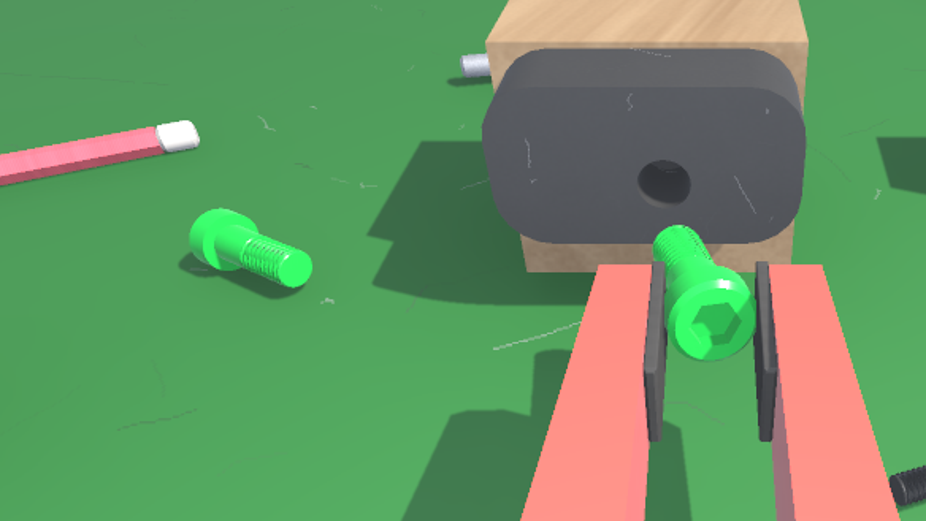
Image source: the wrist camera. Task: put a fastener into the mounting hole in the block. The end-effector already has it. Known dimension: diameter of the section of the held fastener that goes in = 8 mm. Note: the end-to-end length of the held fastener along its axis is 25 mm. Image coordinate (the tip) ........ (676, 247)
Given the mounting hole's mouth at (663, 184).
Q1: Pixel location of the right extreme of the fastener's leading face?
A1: (699, 247)
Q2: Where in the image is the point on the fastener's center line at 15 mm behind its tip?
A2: (697, 290)
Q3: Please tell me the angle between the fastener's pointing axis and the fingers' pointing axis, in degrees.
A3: 17
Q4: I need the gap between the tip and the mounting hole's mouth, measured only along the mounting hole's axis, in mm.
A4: 18
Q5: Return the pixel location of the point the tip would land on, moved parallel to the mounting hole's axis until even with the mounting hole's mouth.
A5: (679, 188)
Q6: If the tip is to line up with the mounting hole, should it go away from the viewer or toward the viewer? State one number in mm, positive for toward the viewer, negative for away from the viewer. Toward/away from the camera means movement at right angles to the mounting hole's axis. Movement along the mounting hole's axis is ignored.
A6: 0
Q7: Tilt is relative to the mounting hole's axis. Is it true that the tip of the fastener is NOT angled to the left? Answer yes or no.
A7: no
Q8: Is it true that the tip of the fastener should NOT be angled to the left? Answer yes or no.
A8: yes
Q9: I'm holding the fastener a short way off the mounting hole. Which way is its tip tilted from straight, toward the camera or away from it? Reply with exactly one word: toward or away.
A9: away
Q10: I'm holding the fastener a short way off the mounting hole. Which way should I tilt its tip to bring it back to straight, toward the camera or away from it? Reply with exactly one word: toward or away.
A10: toward
